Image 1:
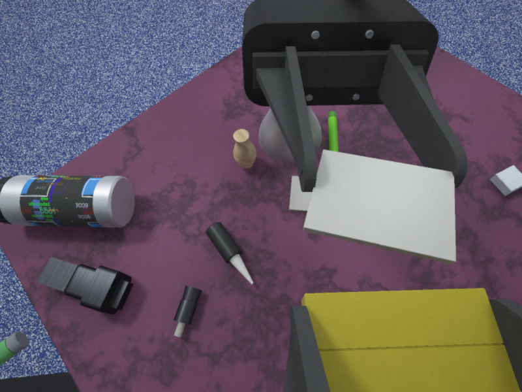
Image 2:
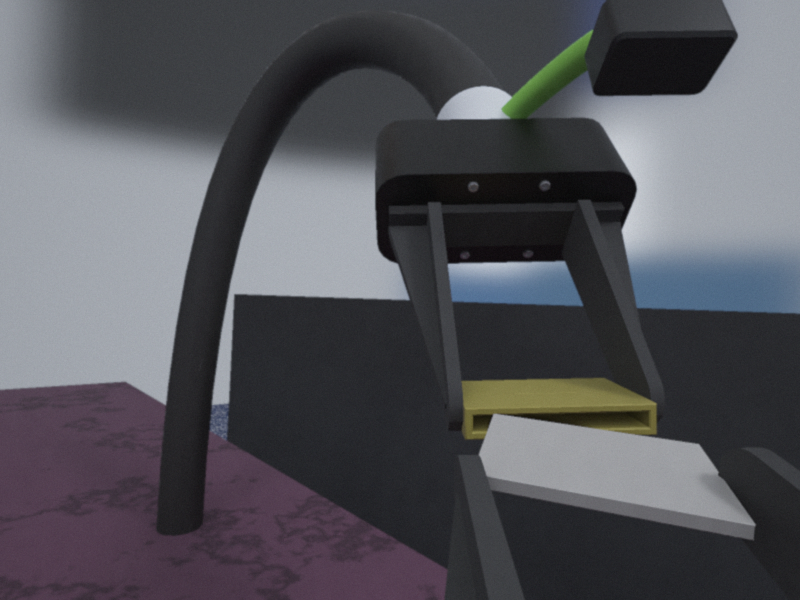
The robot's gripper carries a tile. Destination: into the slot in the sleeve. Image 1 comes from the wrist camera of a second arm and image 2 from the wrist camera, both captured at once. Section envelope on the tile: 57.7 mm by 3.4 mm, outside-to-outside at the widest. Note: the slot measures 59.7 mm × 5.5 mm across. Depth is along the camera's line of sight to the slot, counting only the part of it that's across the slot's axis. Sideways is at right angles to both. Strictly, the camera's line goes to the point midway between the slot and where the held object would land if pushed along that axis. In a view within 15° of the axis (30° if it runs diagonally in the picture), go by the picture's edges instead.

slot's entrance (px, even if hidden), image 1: [389, 293]
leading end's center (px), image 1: [375, 245]
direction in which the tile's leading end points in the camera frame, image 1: [-0.28, 0.81, -0.51]
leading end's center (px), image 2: [590, 433]
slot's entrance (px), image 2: [561, 421]
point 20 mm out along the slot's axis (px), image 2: [584, 441]
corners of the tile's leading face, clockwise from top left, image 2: [493, 413], [698, 444], [697, 455], [493, 423]
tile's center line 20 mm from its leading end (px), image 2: [595, 461]
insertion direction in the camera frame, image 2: [-0.03, -0.04, 1.00]
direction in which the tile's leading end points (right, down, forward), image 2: [0.28, -0.10, 0.95]
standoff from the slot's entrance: 1.82 cm
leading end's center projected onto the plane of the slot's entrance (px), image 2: [569, 416]
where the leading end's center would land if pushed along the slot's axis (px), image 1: [384, 292]

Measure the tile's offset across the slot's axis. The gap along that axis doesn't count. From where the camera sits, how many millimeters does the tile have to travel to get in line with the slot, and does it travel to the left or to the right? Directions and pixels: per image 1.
1.7 mm, to the right

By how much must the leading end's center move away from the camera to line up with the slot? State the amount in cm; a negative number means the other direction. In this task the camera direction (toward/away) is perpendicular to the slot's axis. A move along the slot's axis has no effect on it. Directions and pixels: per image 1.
0.25

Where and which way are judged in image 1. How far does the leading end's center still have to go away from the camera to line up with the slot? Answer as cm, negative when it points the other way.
0.25

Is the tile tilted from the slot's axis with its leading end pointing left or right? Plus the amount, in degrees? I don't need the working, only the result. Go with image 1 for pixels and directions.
16° left

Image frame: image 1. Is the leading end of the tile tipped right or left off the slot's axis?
left

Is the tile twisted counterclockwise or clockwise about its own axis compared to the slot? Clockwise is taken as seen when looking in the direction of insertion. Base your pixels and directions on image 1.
clockwise

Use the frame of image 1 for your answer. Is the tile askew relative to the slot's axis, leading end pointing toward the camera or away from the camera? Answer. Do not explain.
toward

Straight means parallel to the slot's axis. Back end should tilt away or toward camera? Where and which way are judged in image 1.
toward

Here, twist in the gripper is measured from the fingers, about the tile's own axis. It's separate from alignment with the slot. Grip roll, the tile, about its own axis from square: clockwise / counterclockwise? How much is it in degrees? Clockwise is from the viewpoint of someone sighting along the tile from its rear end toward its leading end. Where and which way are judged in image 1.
4° clockwise
